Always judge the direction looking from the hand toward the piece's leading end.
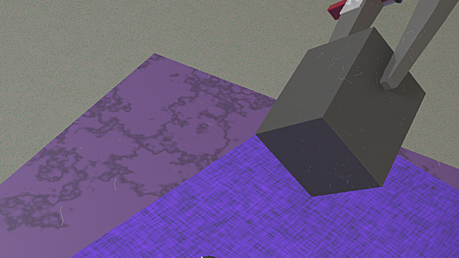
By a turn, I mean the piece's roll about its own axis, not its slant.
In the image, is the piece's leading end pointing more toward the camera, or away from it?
Toward
